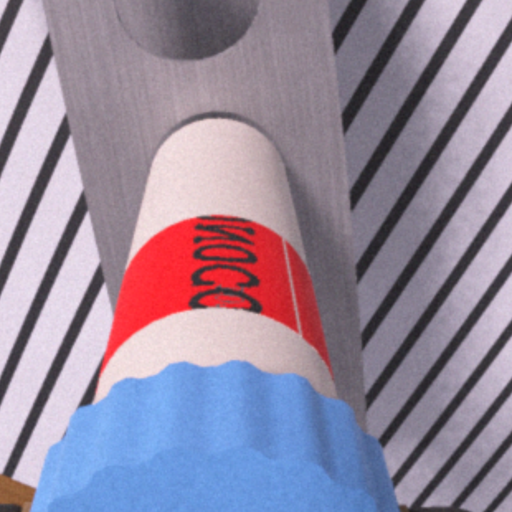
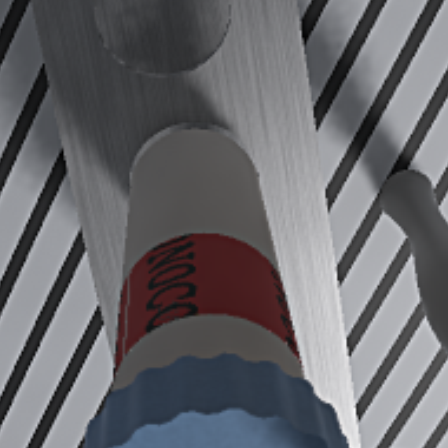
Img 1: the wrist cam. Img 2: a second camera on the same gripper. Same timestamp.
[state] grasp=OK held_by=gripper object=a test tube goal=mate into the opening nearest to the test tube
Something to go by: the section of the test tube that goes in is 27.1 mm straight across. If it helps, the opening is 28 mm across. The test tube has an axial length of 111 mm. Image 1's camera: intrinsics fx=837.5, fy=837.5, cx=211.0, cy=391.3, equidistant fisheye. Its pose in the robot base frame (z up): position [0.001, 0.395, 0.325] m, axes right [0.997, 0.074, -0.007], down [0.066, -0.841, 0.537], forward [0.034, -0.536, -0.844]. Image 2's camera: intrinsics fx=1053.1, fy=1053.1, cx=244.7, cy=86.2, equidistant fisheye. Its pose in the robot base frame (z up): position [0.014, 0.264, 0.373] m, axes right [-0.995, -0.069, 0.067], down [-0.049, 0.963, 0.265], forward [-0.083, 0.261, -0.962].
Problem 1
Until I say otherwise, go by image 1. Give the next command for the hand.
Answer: It's lined up and straight, so guide it straight in.
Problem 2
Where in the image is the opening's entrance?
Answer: (217, 178)
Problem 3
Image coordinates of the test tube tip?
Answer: (217, 183)
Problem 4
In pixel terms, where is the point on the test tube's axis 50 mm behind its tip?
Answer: (217, 291)
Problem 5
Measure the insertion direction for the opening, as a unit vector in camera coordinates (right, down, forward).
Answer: [0.01, -0.54, 0.84]
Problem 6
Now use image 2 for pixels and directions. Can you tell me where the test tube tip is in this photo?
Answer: (194, 188)
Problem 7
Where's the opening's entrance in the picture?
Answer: (194, 184)
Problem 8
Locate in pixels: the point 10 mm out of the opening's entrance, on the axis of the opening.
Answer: (195, 201)
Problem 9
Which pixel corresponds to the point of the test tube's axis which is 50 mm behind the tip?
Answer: (202, 295)
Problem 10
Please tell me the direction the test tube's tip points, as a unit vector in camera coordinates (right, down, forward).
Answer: [-0.07, -0.27, 0.96]
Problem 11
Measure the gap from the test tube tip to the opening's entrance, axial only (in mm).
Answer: 2.8 mm
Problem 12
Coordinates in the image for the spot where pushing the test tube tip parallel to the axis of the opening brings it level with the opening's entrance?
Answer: (194, 183)
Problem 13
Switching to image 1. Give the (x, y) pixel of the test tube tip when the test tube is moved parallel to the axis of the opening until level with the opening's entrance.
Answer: (217, 178)
